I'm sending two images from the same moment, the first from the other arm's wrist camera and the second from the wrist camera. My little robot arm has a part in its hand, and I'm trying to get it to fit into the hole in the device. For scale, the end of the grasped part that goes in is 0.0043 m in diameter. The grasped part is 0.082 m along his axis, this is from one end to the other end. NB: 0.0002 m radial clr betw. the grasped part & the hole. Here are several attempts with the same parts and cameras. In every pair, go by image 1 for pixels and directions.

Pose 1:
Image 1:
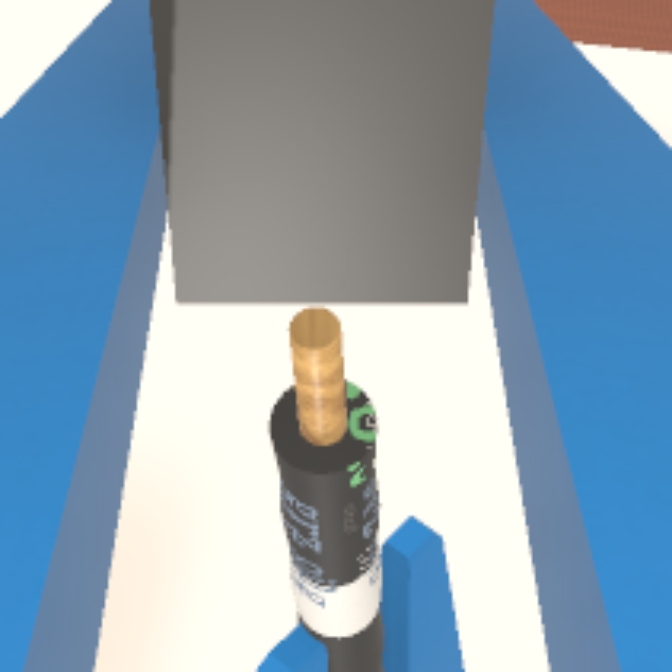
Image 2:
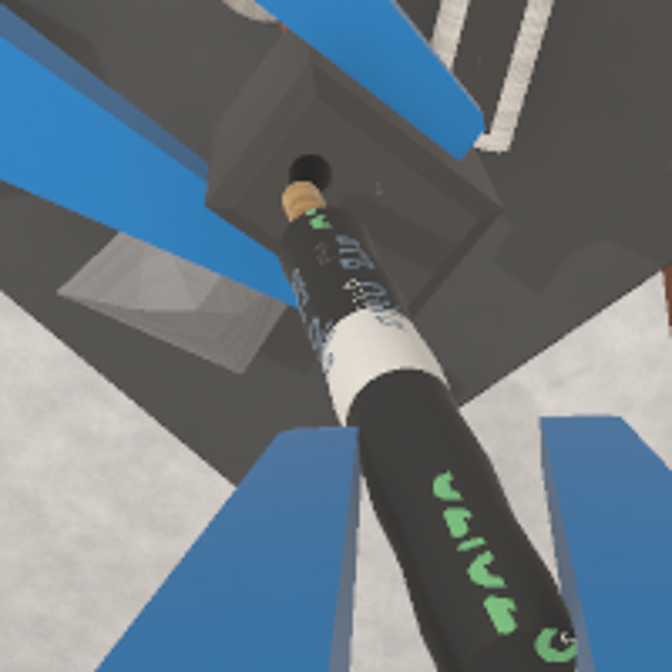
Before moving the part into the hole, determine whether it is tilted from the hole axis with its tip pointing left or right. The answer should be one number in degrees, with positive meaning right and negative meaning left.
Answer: -3

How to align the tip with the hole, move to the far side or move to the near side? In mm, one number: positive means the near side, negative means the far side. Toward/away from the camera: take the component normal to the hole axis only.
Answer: -0.8

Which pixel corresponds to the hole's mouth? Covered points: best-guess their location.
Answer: (328, 256)

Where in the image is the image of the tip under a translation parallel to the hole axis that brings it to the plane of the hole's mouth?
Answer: (314, 263)

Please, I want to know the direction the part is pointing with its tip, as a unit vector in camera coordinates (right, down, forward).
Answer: [-0.05, -0.75, -0.66]

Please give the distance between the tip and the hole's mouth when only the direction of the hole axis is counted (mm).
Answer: 7.2 mm

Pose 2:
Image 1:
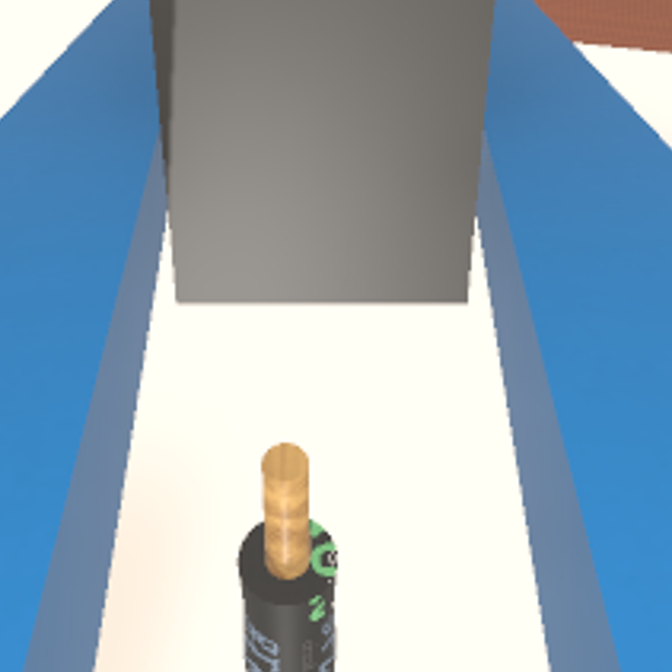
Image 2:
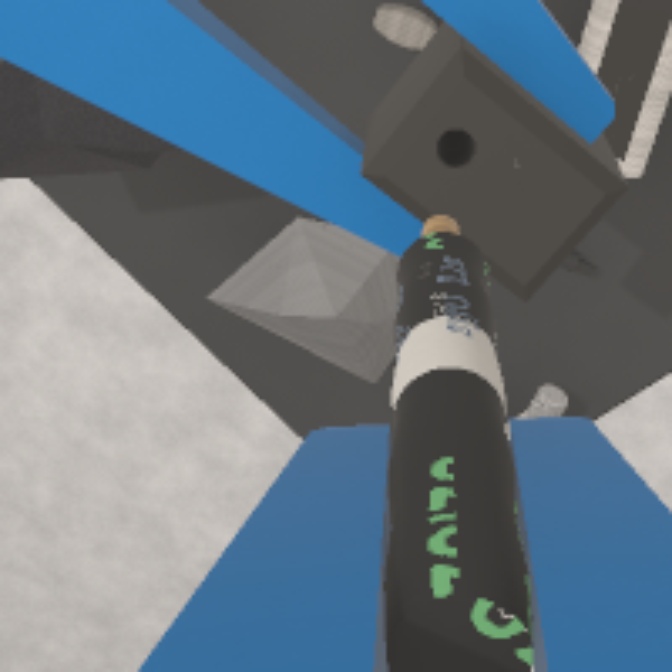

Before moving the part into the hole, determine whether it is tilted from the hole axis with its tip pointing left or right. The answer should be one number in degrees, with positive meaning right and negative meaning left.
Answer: 0

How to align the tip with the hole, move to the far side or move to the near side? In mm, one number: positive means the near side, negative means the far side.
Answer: 0.2

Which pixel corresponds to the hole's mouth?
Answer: (328, 256)

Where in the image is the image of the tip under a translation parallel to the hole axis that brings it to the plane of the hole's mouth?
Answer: (280, 255)

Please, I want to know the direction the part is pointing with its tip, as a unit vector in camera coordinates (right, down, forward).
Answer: [0.00, -0.84, -0.55]

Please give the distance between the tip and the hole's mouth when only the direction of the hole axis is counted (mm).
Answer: 25.6 mm

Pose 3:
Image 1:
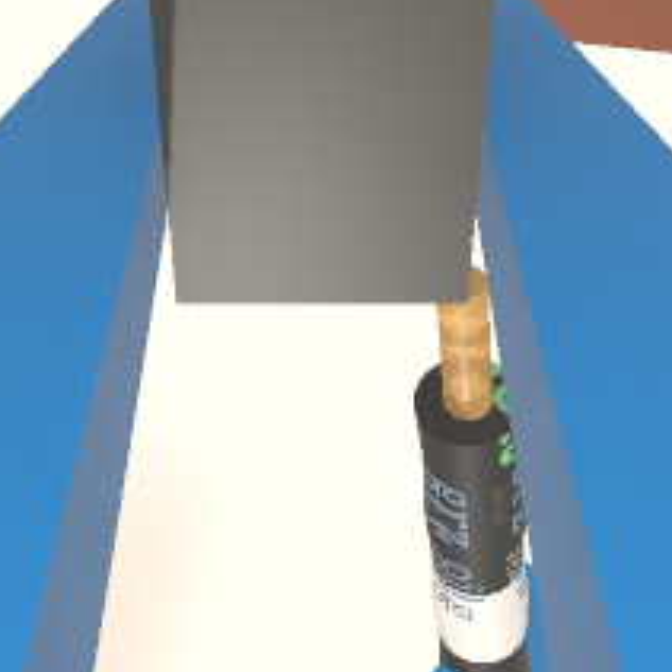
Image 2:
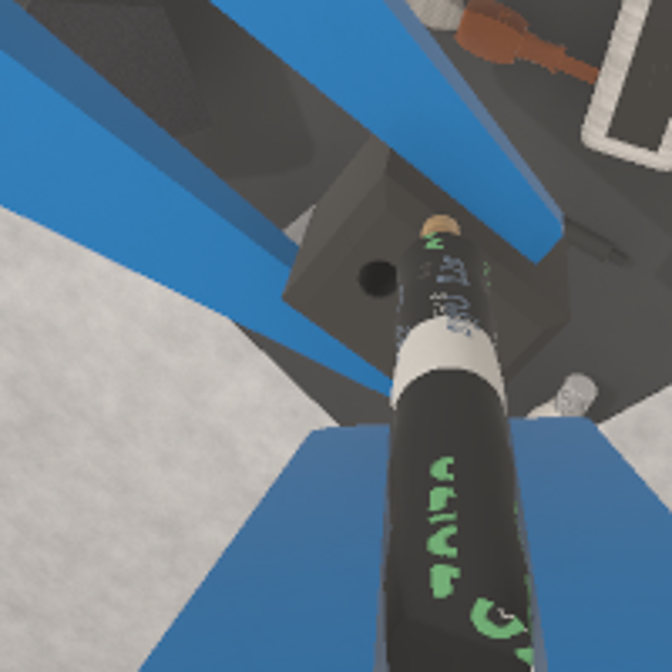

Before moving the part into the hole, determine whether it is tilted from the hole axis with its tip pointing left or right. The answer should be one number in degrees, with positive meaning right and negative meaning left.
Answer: -6

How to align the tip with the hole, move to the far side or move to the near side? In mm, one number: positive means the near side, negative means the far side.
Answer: 1.9

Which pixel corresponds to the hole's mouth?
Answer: (328, 256)

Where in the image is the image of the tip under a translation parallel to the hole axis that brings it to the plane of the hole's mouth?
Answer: (464, 247)

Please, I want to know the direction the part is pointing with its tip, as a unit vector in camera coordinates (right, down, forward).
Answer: [-0.10, -0.83, -0.55]

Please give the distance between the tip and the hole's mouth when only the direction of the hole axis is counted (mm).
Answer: 3.8 mm

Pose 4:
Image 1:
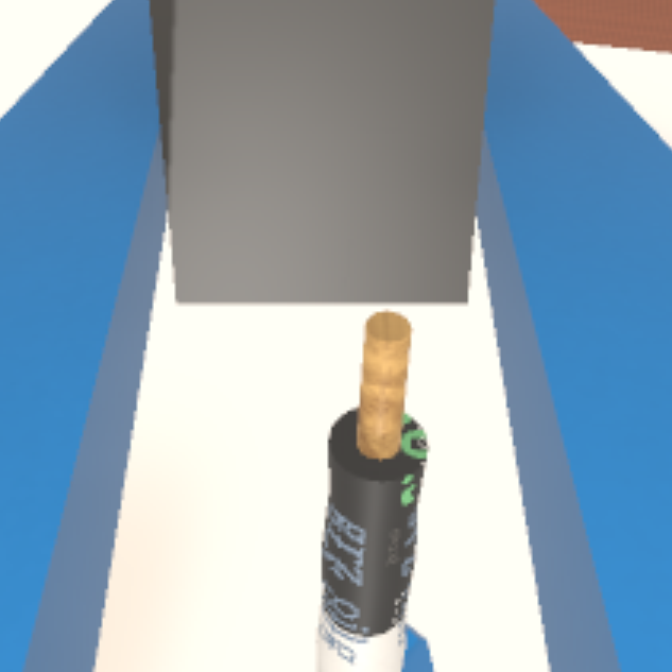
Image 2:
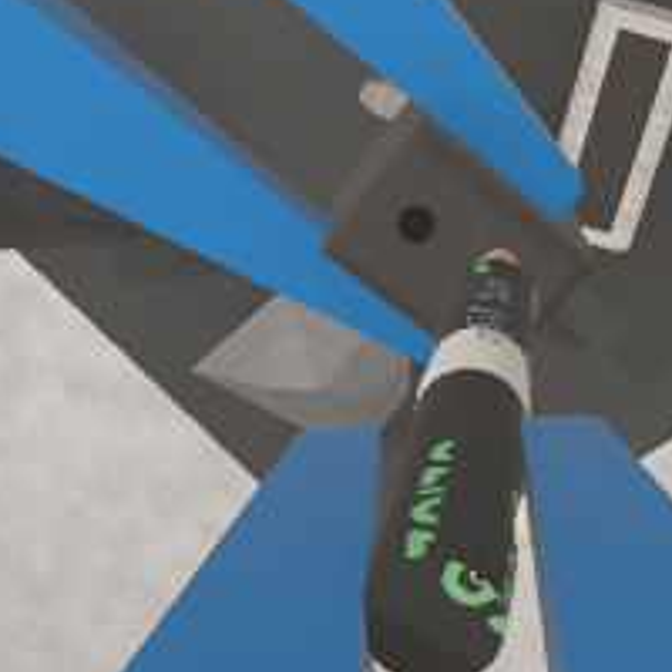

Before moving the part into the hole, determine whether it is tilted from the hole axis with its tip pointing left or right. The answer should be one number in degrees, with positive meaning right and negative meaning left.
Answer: 2

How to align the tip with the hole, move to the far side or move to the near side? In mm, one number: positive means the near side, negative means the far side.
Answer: 8.1

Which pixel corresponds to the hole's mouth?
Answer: (328, 256)

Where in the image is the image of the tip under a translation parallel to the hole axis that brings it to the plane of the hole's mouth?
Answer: (394, 190)

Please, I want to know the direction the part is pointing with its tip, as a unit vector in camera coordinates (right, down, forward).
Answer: [0.04, -0.89, -0.46]

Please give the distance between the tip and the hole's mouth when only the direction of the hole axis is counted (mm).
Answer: 16.5 mm
